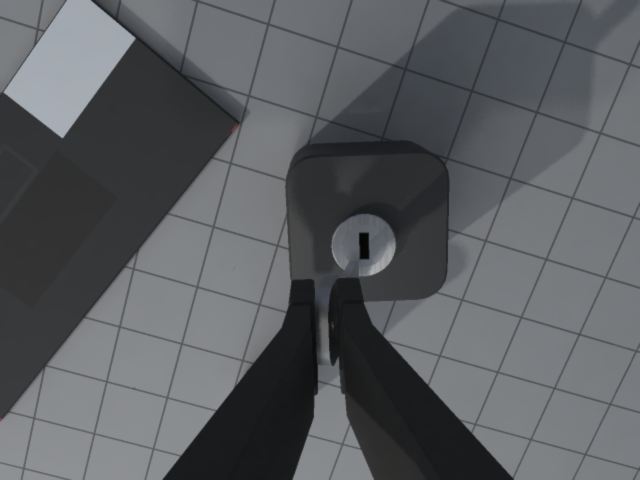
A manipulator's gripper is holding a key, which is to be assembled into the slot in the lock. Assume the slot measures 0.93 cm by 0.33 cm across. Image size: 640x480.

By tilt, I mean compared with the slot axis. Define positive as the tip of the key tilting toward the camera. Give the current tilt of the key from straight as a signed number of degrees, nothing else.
-4

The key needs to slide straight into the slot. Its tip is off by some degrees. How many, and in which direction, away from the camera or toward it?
4 degrees, away from the camera.

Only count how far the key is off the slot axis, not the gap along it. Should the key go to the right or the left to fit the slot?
It should go to the right.

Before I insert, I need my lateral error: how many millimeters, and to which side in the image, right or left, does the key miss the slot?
5.0 mm, left

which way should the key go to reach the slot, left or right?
right

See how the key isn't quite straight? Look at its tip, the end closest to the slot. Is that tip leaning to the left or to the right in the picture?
Right

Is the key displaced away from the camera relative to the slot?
Yes

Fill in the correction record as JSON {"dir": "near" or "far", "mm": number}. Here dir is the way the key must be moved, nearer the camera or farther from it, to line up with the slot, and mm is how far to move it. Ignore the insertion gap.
{"dir": "near", "mm": 7.2}

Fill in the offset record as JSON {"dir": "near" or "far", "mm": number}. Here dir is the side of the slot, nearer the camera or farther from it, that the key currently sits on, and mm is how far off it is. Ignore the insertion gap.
{"dir": "far", "mm": 7.2}
